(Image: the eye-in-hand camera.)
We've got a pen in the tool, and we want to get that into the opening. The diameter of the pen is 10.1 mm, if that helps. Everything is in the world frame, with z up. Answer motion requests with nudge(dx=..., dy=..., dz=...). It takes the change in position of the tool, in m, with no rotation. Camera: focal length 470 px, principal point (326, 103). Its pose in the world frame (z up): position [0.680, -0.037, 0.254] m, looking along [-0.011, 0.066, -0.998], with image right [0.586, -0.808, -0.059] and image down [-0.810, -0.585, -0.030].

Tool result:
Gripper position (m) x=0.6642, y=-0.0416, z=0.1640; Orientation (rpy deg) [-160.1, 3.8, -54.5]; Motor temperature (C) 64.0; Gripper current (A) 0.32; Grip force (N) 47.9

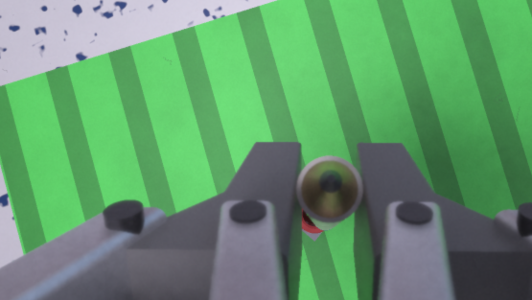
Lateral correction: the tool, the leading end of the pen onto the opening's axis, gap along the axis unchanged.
nudge(dx=-0.0012, dy=0.0040, dz=0.0003)

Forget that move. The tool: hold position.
nudge(dx=0.0000, dy=0.0000, dz=0.0000)
